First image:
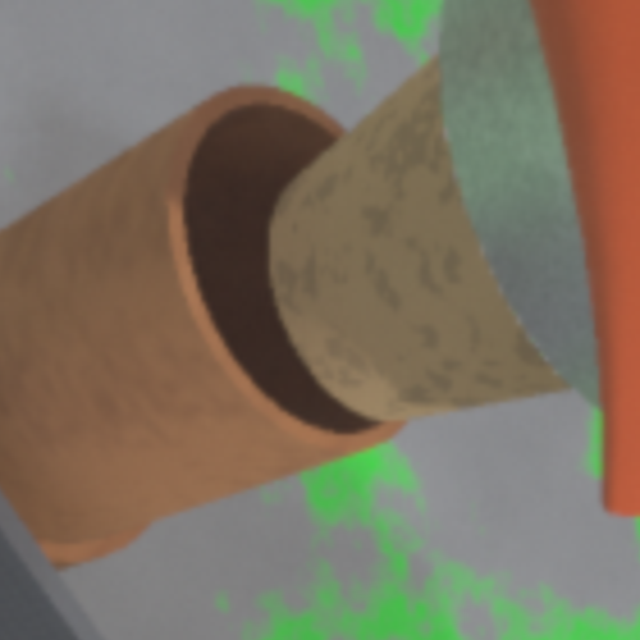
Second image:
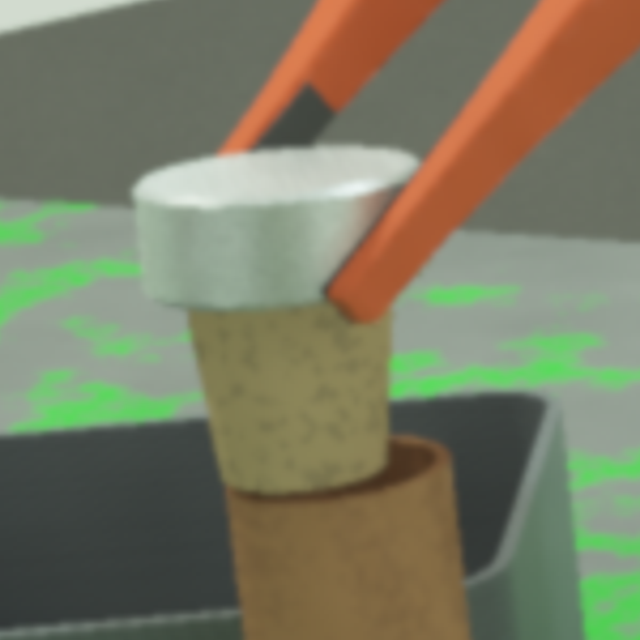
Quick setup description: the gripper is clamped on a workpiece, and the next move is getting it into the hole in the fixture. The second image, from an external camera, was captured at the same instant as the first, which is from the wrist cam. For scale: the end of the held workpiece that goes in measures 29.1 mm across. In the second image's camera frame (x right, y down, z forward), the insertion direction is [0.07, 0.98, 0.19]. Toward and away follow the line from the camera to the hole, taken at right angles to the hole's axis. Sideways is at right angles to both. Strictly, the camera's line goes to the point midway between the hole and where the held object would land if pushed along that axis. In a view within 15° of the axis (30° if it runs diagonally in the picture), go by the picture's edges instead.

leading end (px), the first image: (367, 296)
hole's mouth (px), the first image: (314, 272)
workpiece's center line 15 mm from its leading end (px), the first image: (484, 240)
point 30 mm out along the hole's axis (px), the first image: (578, 149)
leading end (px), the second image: (304, 469)
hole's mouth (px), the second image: (338, 469)
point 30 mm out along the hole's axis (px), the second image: (314, 274)
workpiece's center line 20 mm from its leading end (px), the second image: (293, 337)
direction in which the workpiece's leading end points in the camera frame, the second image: [0.04, 0.99, 0.16]
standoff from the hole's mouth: 1.5 mm
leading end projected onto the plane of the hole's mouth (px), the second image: (306, 479)
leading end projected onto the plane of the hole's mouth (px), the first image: (356, 301)
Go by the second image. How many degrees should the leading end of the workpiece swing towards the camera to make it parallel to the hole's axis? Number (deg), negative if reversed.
-1
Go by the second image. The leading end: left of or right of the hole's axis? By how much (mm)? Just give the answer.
4.8 mm left
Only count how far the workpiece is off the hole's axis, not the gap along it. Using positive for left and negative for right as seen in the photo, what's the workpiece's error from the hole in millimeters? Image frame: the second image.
+4.8 mm
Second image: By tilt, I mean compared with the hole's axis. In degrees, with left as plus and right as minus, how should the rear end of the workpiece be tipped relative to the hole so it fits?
+2°
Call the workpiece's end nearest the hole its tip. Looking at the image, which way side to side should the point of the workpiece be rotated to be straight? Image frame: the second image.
Right
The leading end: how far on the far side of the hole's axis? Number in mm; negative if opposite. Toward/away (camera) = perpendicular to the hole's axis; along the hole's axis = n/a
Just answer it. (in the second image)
-2.5
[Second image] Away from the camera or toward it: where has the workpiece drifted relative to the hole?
Toward it
